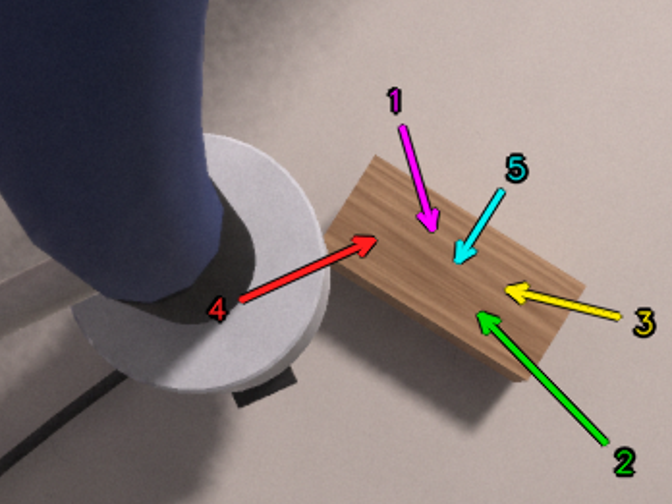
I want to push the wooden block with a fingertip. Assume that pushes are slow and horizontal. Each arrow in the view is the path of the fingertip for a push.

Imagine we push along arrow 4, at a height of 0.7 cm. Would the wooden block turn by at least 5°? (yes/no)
yes

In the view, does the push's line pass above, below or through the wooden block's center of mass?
Above it

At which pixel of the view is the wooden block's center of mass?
(447, 273)

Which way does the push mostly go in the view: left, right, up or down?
right
